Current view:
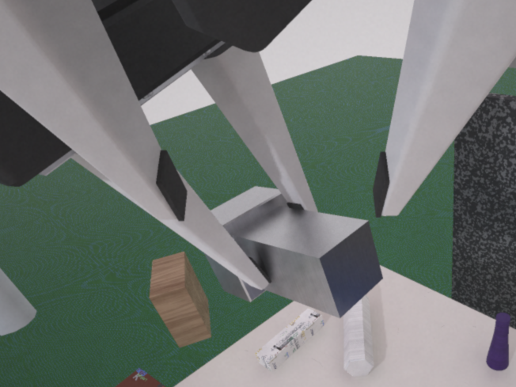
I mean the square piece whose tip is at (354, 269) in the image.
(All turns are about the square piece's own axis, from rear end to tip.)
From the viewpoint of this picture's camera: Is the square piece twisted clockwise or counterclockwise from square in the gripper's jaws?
clockwise
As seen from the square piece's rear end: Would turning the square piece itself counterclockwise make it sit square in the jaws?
no
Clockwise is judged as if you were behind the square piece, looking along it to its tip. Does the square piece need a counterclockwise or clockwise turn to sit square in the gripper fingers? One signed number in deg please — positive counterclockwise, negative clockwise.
-15
